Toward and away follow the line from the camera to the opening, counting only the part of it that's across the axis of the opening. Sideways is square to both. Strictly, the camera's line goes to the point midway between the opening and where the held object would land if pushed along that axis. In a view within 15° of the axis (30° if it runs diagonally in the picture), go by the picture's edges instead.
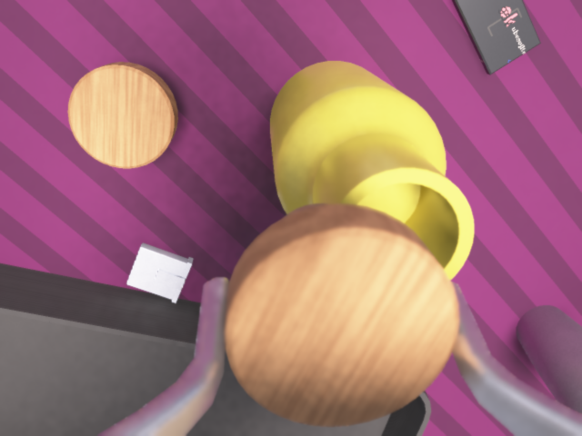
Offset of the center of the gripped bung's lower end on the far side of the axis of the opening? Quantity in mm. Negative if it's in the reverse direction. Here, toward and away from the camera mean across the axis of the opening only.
-8.3

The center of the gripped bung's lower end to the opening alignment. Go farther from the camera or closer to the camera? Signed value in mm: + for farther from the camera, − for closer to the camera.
+8.3

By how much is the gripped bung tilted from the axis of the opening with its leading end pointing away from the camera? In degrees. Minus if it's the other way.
-1

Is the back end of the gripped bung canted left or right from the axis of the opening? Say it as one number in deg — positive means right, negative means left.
+1
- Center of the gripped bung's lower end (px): (317, 250)
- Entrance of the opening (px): (400, 239)
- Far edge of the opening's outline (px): (418, 286)
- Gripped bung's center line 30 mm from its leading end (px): (343, 333)
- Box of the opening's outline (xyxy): [341, 182, 459, 291]
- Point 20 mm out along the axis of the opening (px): (427, 284)
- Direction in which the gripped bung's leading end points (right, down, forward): [-0.09, -0.38, 0.92]
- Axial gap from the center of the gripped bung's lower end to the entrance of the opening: 5.9 mm
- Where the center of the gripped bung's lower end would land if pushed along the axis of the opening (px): (314, 238)
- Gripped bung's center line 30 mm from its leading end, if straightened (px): (338, 334)
